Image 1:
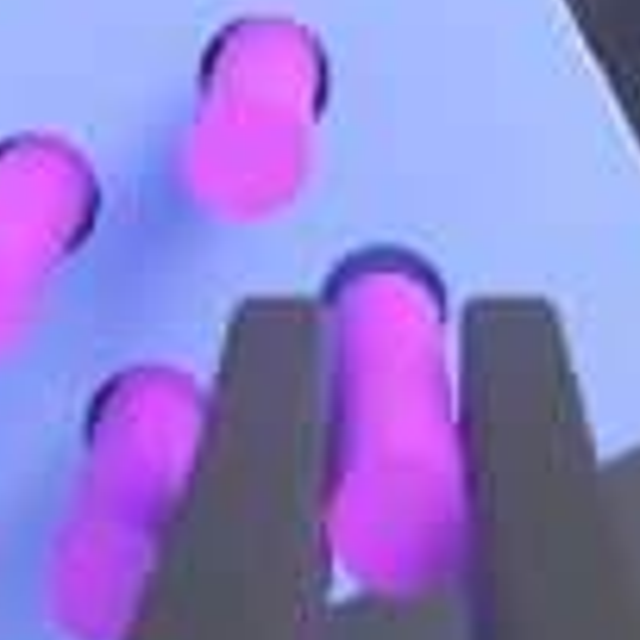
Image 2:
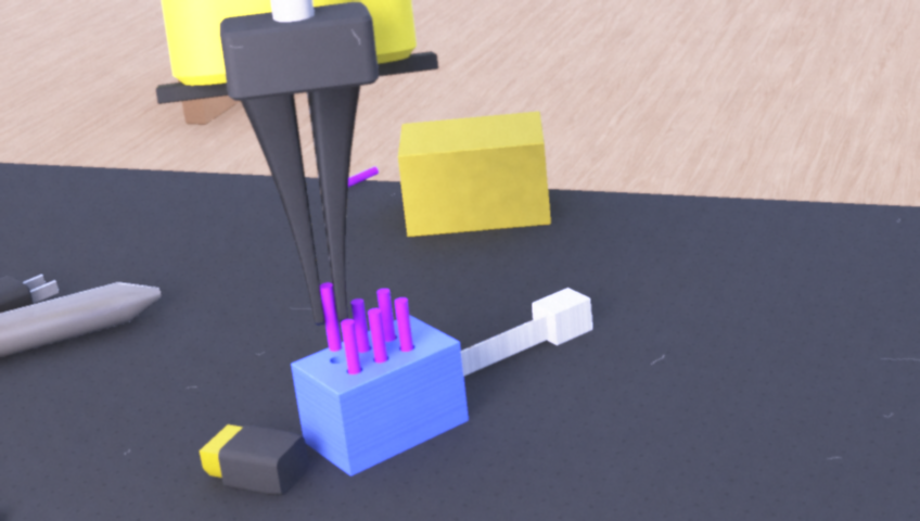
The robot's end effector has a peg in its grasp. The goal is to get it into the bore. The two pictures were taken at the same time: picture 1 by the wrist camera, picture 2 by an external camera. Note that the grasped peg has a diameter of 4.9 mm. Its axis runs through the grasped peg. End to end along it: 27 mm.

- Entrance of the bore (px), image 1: (383, 310)
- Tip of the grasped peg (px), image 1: (385, 327)
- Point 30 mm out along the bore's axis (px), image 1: (396, 514)
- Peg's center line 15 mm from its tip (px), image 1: (393, 422)
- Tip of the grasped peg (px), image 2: (335, 348)
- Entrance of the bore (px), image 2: (337, 359)
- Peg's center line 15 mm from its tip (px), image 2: (330, 314)
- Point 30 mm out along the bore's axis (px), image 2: (327, 291)
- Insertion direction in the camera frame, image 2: [0.10, 0.91, 0.41]
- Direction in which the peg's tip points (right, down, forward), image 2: [0.10, 0.91, 0.41]
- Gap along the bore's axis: 5.3 mm
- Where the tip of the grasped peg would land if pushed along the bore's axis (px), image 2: (337, 360)
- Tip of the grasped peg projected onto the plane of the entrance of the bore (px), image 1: (383, 299)

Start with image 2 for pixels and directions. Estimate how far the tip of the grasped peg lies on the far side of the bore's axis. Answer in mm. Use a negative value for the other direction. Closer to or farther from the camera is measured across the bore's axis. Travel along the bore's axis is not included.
-0.5

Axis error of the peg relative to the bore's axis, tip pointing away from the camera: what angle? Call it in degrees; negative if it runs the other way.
0

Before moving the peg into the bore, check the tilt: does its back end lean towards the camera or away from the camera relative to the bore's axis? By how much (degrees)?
0 deg

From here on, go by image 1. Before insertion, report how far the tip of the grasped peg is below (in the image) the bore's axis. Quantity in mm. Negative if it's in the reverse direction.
-0.5
